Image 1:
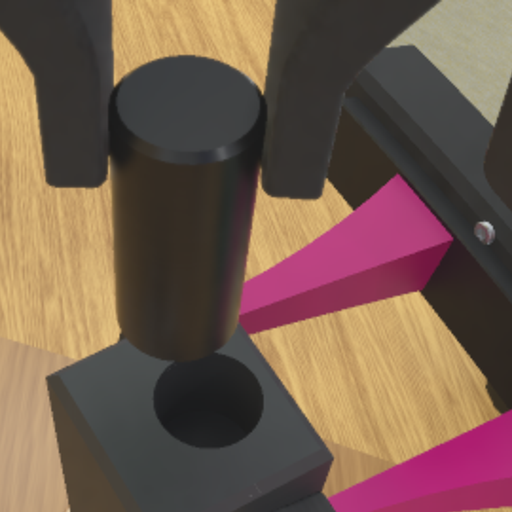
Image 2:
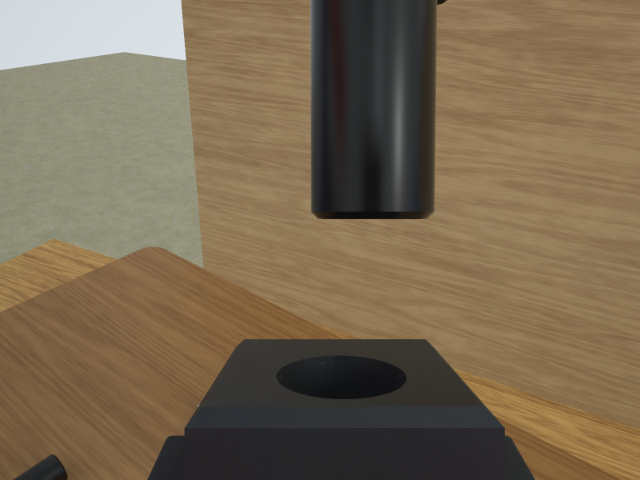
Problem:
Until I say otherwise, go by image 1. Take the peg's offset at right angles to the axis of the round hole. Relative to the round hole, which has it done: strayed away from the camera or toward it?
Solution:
away
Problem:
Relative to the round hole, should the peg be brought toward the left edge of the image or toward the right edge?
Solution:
It should be brought toward the right edge.
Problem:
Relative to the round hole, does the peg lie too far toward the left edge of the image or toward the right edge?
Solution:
It lies too far toward the left edge.
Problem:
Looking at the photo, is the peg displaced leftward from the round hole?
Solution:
Yes
